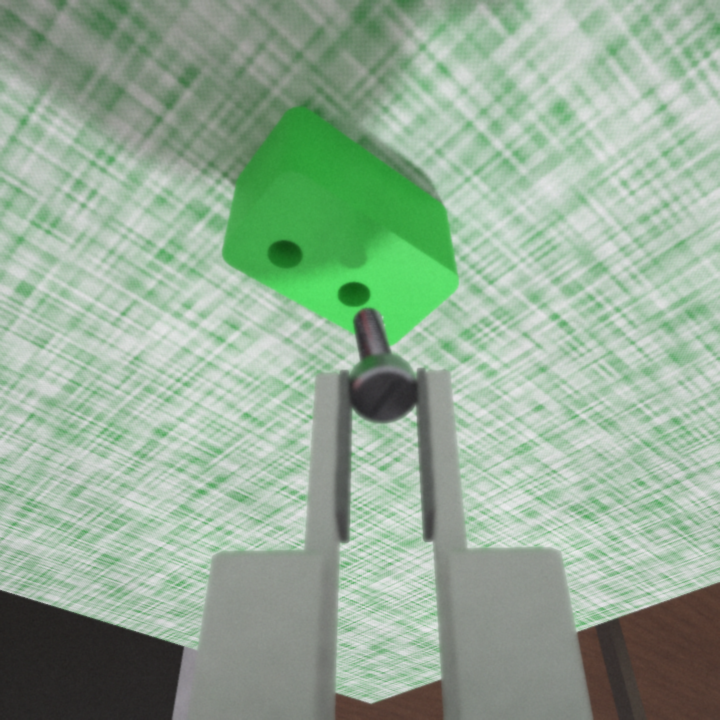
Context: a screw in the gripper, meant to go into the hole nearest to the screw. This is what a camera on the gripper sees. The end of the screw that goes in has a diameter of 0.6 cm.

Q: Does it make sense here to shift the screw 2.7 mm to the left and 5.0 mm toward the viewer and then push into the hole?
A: No. That move goes the wrong way. Swing the screw's back end 5.0° to the left and 15.0° away from the viewer, pivoting on its tip. Shift the screw 2.7 mm to the left and 5.0 mm away from the viewer. Then push it straight in.
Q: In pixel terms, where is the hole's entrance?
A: (354, 294)
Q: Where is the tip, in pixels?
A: (367, 319)
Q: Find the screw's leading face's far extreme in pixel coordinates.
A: (368, 332)
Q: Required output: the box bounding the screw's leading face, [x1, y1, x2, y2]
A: [353, 306, 382, 332]
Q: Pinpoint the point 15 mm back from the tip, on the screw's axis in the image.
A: (376, 358)
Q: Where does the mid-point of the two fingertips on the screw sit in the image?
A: (383, 386)
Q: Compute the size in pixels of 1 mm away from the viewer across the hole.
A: 3.5
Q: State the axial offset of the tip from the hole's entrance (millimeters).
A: 13.6
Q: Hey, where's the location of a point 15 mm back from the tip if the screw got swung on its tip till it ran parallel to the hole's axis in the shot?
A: (369, 375)
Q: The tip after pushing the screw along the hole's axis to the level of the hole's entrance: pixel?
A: (366, 276)
